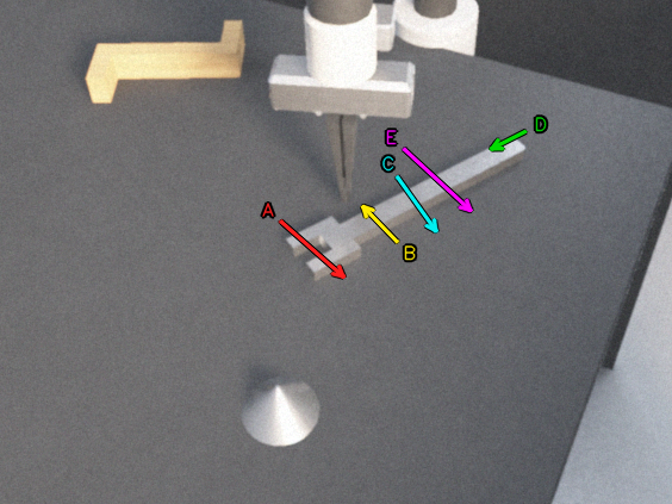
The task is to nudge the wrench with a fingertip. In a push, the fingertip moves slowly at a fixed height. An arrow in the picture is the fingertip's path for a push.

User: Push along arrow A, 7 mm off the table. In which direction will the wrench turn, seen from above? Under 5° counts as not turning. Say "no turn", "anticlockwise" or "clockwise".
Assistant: anticlockwise
